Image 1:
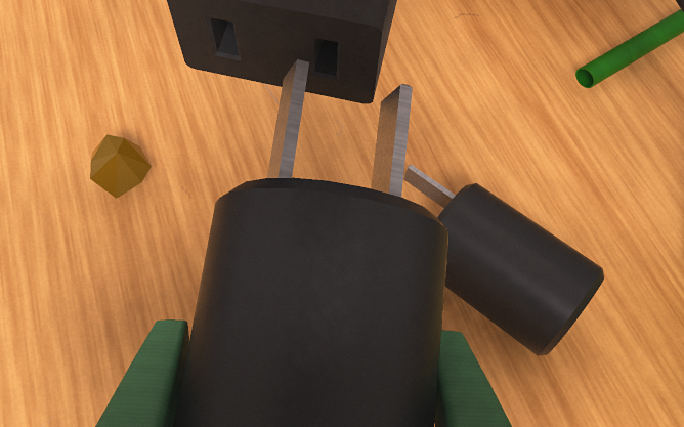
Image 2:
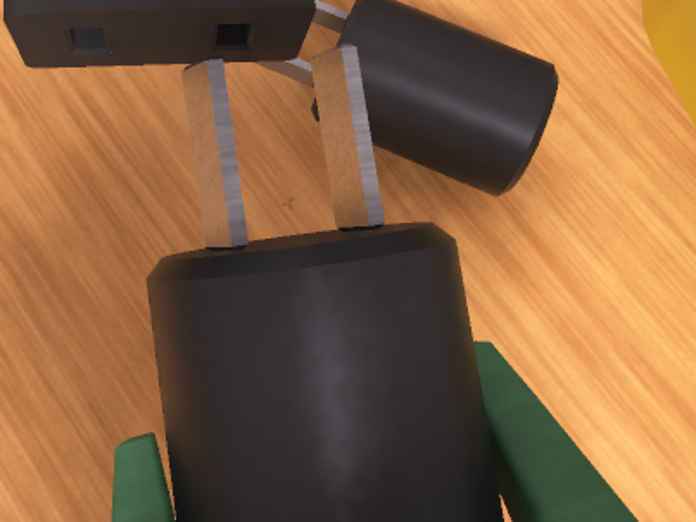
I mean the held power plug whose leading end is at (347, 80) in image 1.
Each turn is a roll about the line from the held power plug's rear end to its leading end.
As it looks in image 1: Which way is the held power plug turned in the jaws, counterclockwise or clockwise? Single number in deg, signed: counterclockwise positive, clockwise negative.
-16.0
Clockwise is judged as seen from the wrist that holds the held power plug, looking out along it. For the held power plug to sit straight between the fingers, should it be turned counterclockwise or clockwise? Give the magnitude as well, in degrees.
16.0° counterclockwise
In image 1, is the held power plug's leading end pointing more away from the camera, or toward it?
Away
